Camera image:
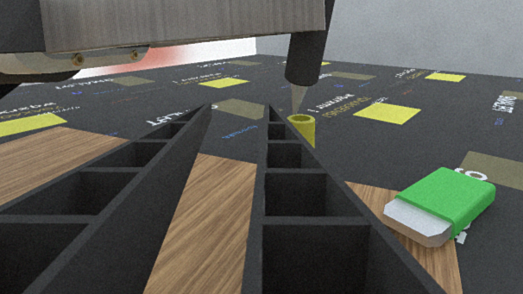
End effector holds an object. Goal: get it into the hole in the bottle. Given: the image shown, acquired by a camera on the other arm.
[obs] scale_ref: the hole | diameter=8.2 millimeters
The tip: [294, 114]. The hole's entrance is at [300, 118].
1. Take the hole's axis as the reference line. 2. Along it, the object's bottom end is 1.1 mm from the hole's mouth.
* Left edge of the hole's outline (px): [290, 118]
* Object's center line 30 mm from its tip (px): [306, 46]
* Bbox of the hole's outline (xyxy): [290, 115, 310, 121]
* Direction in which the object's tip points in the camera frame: [-0.14, 0.91, 0.40]
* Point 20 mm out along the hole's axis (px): [301, 70]
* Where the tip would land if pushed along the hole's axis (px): [294, 116]
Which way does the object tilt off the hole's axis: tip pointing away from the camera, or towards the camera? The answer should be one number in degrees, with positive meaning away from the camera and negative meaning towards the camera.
12
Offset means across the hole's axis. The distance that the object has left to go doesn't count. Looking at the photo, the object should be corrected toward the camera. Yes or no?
Yes
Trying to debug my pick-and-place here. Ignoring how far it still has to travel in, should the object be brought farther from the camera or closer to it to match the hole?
Closer
